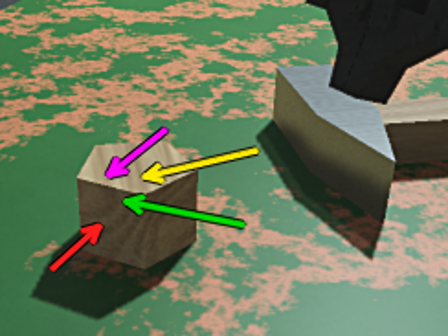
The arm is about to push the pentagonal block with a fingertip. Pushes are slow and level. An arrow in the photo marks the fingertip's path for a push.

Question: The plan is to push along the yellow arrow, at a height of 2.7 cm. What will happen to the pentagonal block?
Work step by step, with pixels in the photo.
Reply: The push goes from (256, 150) to (145, 176).
In the photo, it goes mostly left.
The center of mass is at (136, 200). Projected to the push's height, it's at (136, 179).
The push's line passes through the center of mass.
Pushing left, through the center of mass, slides it with almost no turn.
Answer: It slides along with almost no turn.
